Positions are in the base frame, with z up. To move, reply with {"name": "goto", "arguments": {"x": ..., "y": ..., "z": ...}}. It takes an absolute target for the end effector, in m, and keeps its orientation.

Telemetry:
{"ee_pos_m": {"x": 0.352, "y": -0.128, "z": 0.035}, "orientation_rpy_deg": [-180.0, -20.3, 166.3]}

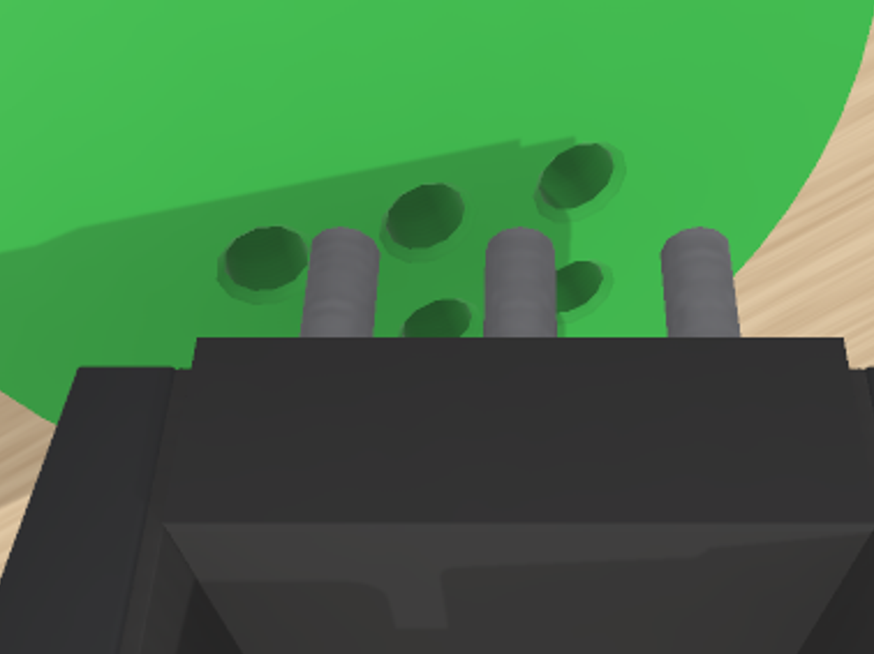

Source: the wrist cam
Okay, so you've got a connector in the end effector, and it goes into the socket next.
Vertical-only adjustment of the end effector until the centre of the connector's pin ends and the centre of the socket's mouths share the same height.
{"name": "goto", "arguments": {"x": 0.352, "y": -0.128, "z": 0.027}}

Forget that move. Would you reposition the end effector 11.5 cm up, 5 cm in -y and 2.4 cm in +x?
{"name": "goto", "arguments": {"x": 0.376, "y": -0.178, "z": 0.150}}
